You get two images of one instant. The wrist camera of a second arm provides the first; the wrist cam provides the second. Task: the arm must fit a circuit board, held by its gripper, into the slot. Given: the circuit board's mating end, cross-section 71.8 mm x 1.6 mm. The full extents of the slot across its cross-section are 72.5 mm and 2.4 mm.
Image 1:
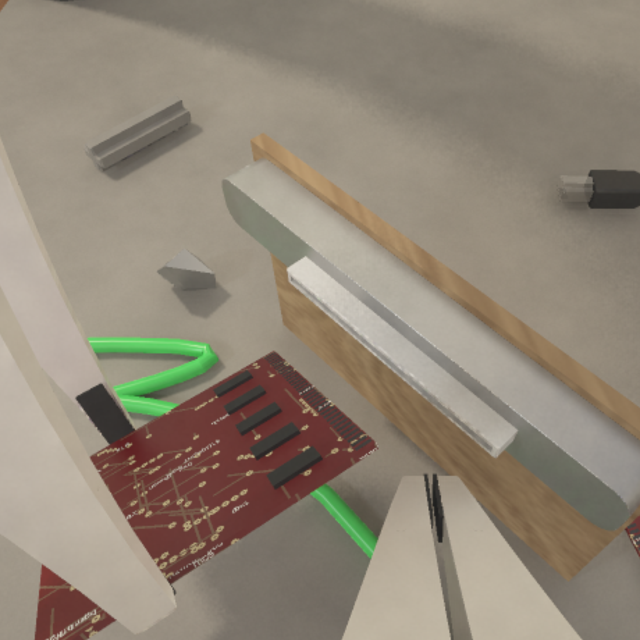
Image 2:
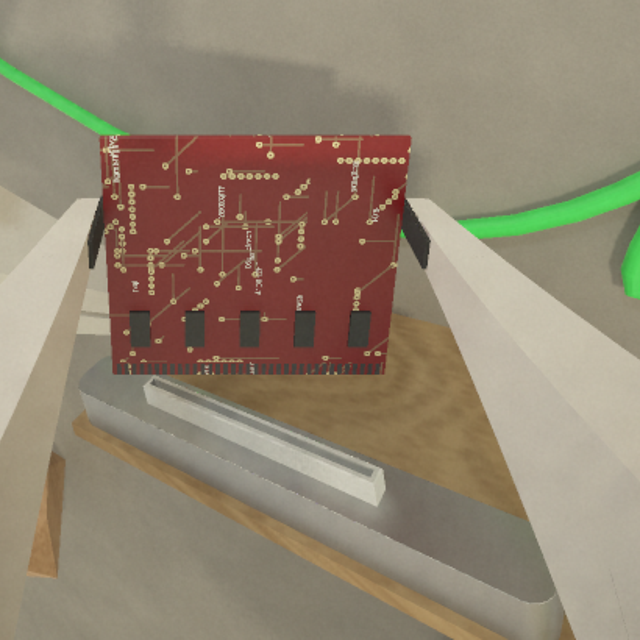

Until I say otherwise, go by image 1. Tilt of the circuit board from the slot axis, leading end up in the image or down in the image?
down
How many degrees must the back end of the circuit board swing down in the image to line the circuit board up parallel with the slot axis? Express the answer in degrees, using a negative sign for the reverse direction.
7
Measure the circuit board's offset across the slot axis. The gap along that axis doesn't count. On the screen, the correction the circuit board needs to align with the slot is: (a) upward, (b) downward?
(b) downward
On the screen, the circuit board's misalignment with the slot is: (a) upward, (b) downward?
(a) upward
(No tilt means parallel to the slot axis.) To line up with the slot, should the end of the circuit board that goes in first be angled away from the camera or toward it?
away
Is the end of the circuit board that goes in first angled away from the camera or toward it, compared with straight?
toward
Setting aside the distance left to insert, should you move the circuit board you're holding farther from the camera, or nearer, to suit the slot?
Nearer
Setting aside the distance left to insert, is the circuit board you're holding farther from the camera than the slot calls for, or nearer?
Farther
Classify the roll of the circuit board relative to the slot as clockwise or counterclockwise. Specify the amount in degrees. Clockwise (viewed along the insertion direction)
36° counterclockwise
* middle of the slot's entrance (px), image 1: (382, 356)
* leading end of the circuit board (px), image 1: (316, 389)
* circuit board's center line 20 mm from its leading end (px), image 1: (244, 432)
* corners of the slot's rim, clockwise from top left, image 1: (291, 277), (490, 445), (488, 450), (292, 282)
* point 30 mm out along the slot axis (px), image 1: (291, 429)
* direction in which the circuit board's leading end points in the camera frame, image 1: [0.83, -0.50, 0.25]
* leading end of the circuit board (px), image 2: (248, 373)
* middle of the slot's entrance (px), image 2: (248, 421)
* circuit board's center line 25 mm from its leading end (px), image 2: (250, 294)
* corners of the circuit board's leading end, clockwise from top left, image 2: (119, 370), (377, 370), (378, 375), (118, 375)
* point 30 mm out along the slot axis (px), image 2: (228, 333)
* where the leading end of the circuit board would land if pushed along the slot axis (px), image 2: (260, 427)
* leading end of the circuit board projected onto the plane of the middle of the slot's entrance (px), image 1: (371, 346)
